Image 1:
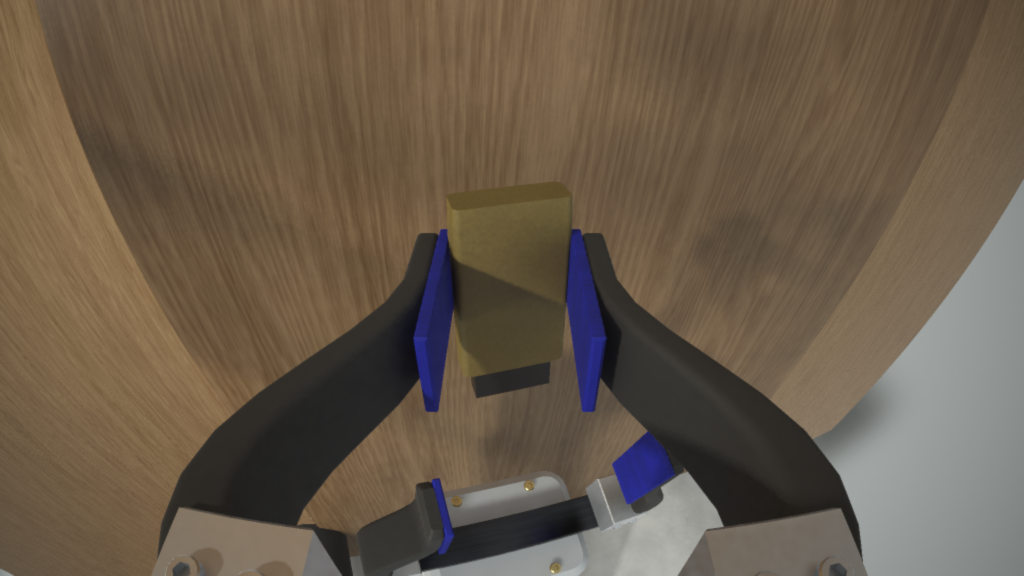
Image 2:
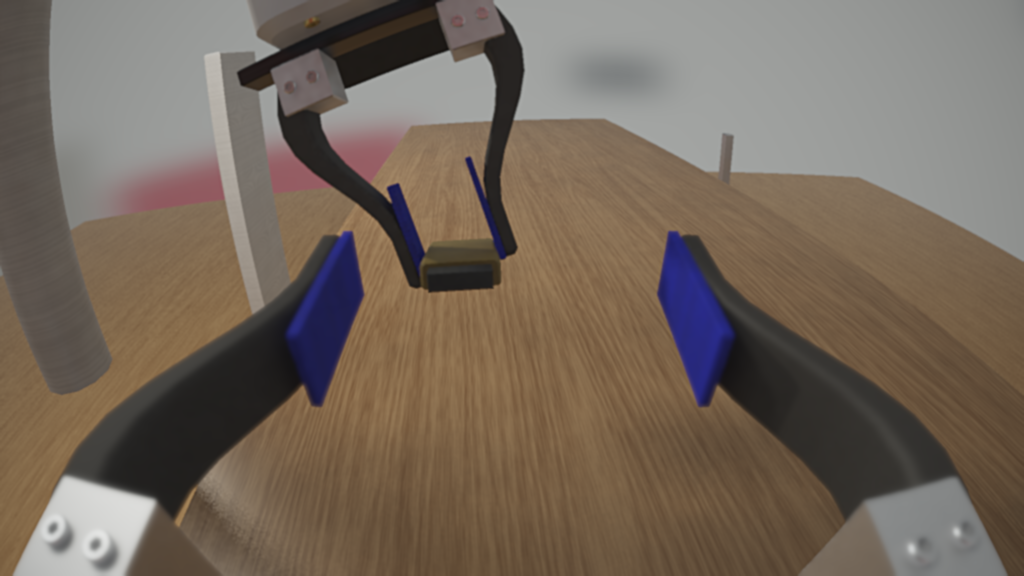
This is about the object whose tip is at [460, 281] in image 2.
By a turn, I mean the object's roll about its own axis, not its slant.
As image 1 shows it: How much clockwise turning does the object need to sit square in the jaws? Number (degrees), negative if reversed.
16
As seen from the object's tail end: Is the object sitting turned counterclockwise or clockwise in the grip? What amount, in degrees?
16° counterclockwise
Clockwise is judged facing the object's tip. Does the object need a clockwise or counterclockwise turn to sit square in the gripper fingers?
Counterclockwise
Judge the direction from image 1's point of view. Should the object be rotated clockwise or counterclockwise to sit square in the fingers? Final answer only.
Clockwise
